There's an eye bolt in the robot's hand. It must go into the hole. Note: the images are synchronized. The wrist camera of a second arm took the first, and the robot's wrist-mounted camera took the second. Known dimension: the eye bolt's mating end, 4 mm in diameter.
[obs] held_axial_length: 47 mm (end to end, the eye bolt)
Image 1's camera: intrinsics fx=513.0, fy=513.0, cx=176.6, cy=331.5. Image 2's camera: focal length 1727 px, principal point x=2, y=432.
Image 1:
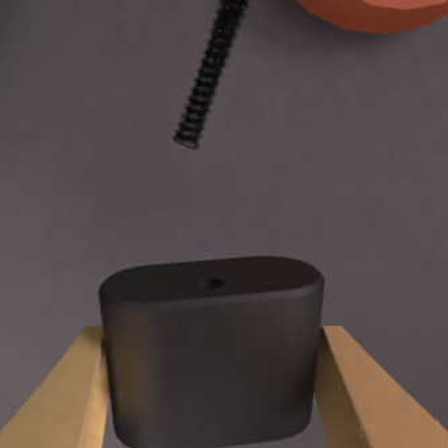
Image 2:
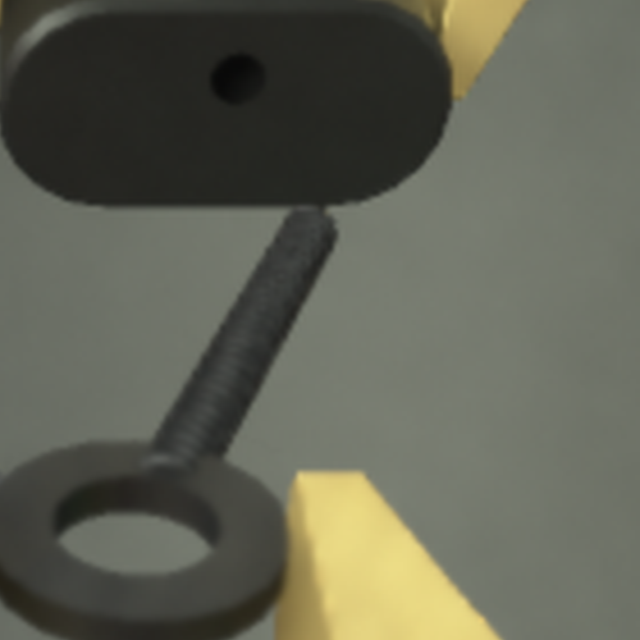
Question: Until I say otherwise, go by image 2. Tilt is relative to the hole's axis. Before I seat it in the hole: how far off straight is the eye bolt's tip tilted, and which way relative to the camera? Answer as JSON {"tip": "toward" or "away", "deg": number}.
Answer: {"tip": "away", "deg": 12}

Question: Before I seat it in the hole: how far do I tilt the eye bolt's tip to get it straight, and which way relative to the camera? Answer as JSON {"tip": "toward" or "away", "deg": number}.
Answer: {"tip": "toward", "deg": 12}

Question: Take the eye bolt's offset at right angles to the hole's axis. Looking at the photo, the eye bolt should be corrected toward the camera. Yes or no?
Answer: Yes

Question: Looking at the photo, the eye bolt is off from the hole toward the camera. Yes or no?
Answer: No

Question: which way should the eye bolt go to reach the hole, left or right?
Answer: left

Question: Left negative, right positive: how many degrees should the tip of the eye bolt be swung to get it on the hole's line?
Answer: -19°

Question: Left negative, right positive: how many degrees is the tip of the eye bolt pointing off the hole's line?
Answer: 19°
